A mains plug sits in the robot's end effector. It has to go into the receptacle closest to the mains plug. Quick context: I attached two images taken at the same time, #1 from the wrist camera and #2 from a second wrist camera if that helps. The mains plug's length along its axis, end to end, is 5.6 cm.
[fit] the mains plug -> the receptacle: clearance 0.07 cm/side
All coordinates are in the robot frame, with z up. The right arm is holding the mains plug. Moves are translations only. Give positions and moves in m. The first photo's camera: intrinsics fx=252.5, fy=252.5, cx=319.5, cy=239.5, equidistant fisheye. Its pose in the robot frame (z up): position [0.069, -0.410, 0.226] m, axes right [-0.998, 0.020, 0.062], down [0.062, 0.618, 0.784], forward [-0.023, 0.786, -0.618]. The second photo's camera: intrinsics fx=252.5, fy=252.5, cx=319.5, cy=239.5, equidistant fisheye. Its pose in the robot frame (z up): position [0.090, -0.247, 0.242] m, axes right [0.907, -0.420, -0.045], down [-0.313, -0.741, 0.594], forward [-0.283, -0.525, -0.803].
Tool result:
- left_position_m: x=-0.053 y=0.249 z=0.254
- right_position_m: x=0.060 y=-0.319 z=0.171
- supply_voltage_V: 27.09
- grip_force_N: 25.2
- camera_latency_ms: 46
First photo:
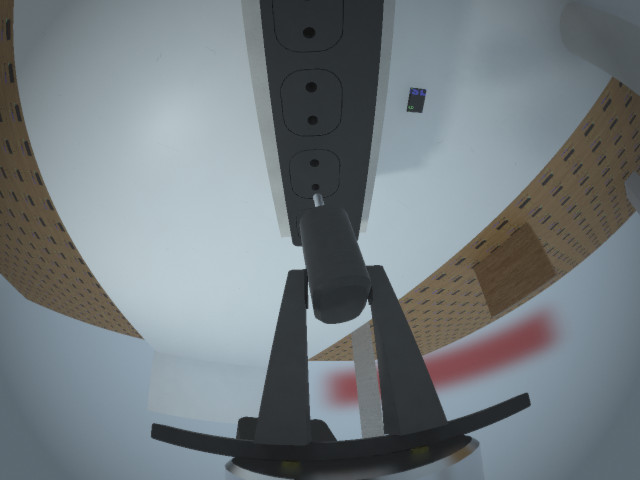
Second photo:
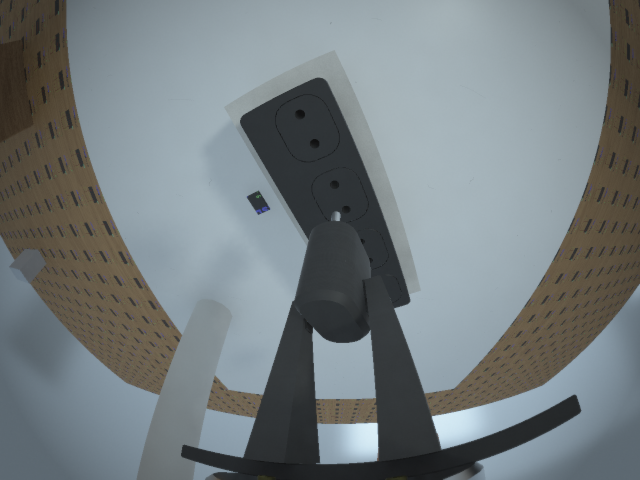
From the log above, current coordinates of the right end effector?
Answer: x=0.060 y=-0.319 z=0.171
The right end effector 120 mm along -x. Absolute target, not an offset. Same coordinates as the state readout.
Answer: x=-0.060 y=-0.319 z=0.171
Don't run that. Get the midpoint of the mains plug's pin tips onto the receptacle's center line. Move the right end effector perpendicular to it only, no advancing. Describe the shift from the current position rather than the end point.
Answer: x=0.000 y=0.002 z=0.000
